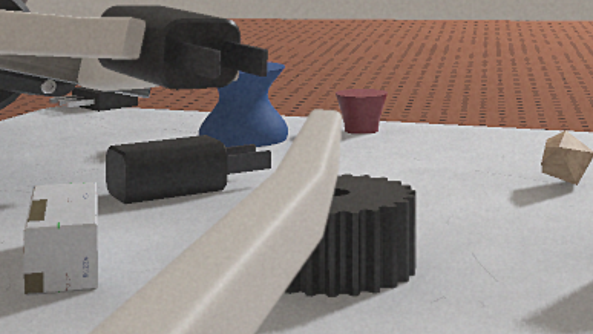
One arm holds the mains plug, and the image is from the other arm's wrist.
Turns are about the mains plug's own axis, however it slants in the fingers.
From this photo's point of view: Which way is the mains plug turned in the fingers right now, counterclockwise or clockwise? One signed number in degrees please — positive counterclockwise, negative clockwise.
13

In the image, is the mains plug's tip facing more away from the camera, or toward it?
Toward

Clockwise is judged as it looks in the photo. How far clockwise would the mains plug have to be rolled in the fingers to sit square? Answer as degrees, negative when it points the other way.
13
